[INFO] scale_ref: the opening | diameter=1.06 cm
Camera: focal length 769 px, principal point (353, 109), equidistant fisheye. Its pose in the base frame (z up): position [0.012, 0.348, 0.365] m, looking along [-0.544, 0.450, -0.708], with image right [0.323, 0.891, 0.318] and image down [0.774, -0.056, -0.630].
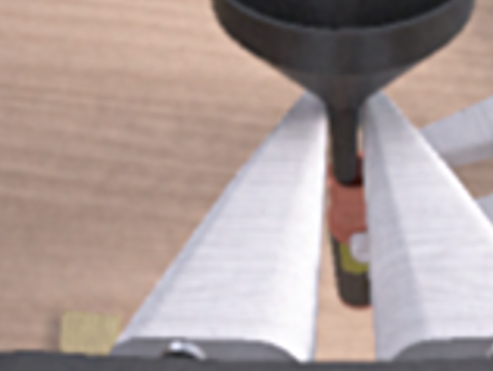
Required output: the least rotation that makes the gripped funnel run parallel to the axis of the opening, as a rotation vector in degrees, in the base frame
[5, 8, 3]
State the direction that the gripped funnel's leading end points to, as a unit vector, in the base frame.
[0.15, 0.28, -0.95]
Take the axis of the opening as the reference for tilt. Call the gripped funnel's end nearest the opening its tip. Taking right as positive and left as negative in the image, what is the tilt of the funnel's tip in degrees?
-3°
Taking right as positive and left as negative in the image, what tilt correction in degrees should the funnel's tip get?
3°
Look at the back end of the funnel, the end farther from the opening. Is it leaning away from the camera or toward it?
Away
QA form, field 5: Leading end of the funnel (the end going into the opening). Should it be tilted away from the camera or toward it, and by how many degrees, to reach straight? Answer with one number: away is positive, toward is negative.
9°
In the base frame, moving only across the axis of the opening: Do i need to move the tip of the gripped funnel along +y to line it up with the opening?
yes
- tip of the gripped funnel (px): (344, 172)
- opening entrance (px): (352, 171)
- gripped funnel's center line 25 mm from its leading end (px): (343, 105)
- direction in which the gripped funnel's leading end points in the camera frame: [-0.01, 0.70, 0.72]
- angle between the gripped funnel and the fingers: 64 deg
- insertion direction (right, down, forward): [0.03, 0.57, 0.82]
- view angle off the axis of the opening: 30 deg
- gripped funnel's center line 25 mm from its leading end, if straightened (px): (339, 119)
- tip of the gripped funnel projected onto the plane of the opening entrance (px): (344, 173)
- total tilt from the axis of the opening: 10 deg
